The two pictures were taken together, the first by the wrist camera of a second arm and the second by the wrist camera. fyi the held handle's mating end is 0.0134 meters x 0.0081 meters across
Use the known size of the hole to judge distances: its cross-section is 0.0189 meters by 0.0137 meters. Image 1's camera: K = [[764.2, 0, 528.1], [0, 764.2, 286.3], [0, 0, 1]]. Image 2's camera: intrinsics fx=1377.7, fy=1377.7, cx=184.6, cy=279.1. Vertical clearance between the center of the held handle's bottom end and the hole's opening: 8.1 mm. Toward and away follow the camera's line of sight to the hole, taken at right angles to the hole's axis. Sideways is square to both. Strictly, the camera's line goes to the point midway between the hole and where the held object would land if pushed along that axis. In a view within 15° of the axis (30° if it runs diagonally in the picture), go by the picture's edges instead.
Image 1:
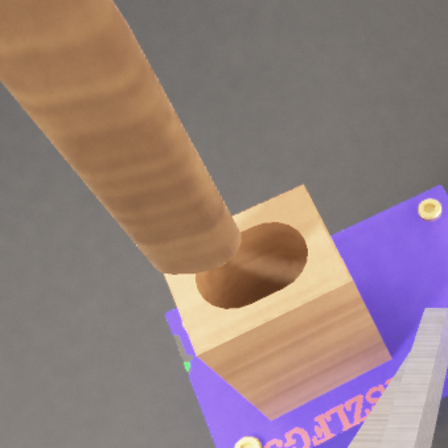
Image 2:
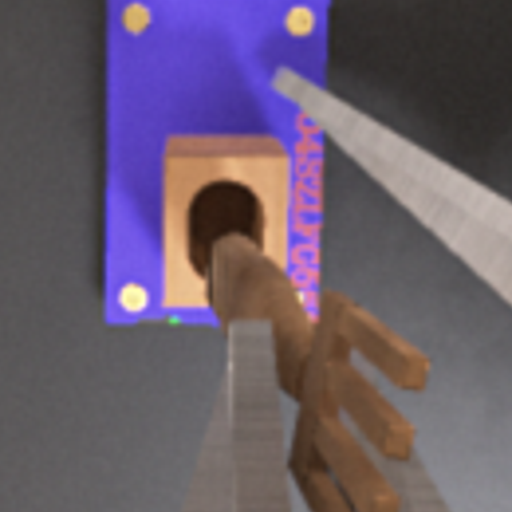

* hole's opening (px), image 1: (252, 264)
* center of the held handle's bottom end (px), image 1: (203, 257)
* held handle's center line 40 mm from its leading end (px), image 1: (91, 91)
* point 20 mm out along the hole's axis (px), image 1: (204, 200)
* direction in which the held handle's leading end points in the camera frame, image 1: [-0.08, 0.41, 0.91]
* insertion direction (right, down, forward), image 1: [0.01, 0.43, 0.90]
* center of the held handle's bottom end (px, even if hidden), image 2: (228, 271)
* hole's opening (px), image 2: (225, 233)
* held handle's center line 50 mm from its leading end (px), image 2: (263, 314)
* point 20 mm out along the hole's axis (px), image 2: (228, 253)
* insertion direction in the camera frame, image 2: [0.01, -0.19, 0.98]
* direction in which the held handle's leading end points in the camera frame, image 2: [-0.06, -0.12, 0.99]
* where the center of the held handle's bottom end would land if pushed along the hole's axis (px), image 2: (227, 262)
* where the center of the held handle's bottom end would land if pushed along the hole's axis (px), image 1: (223, 280)

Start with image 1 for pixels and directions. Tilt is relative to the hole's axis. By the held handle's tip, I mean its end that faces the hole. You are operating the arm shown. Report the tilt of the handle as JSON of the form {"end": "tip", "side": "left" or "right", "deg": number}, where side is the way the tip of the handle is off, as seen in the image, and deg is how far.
{"end": "tip", "side": "left", "deg": 3}

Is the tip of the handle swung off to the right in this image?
No.

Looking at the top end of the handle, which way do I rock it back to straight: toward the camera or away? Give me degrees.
Away from the camera, 4°

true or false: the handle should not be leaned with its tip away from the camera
true

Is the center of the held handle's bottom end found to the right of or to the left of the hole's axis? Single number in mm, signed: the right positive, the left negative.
-5.2

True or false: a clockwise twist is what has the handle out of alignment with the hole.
True

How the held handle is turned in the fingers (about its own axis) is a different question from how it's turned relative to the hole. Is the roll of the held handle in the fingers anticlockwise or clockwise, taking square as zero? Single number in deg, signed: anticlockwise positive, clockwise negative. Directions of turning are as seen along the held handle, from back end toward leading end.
-10

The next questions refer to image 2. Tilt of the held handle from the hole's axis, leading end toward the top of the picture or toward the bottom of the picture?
down

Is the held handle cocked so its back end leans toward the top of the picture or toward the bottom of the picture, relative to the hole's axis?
up
